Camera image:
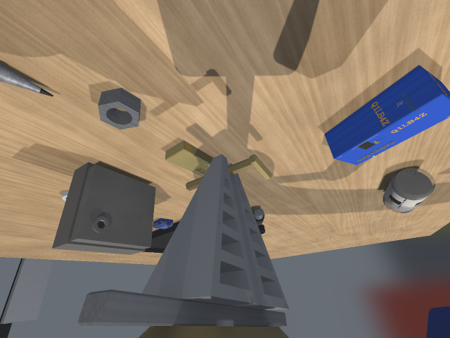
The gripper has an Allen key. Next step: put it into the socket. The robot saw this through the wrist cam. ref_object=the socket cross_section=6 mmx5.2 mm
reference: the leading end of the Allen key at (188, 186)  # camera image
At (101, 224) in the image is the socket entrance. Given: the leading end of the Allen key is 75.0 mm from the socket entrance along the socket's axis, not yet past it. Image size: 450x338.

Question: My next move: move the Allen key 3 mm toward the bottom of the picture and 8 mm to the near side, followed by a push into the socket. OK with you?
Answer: Not yet. Turn the Allen key 9 deg counterclockwise, as seen from its back end. Then make that move, and slide it straight in.
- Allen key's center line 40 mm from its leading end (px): (248, 163)
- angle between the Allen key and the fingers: 90 deg
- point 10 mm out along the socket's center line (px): (110, 221)
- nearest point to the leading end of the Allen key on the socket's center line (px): (181, 194)
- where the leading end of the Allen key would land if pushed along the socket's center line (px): (110, 216)
